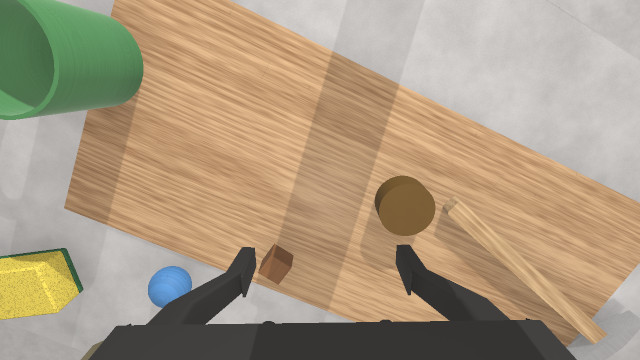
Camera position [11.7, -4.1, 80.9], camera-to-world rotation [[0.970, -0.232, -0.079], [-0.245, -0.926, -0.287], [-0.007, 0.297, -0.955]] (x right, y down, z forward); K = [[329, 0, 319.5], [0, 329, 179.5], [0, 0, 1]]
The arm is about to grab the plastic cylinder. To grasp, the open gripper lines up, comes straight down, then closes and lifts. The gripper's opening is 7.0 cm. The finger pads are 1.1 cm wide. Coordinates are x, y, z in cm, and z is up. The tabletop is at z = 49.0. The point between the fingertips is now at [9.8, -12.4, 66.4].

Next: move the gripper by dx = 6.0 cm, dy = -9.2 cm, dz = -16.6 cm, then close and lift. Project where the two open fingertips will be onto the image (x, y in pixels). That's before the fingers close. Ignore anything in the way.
[367, 237] and [434, 236]

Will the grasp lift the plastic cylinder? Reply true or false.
false
